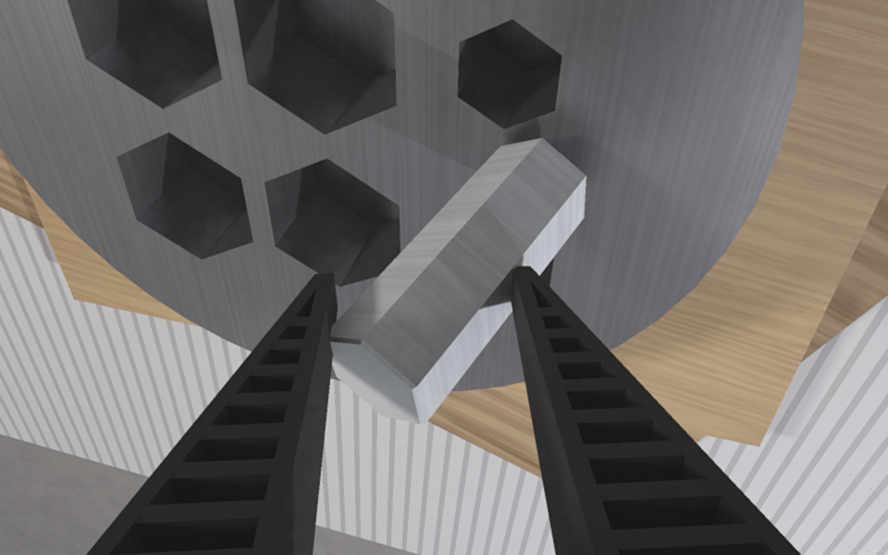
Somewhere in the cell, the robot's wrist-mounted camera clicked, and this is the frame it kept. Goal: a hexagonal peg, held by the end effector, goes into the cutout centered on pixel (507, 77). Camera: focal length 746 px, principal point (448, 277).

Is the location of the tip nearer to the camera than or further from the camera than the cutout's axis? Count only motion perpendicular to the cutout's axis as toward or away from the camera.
Further
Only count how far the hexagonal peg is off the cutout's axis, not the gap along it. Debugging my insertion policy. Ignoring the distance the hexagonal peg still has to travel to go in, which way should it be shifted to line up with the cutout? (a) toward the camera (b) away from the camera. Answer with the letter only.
a
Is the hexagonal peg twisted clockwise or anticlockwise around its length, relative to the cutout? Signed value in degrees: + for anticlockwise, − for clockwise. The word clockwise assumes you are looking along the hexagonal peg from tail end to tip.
3
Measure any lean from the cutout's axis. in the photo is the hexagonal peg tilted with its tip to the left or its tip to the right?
right
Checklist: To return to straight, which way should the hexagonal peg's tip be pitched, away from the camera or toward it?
The tip should be pitched 14° away from the camera.
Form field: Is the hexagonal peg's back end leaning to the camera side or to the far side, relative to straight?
The back end leans 14° to the far side.
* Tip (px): (543, 180)
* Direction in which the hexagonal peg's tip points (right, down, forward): [0.56, -0.65, 0.51]
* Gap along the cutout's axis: 6.7 mm
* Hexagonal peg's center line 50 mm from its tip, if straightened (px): (503, 311)
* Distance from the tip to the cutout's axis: 26.2 mm
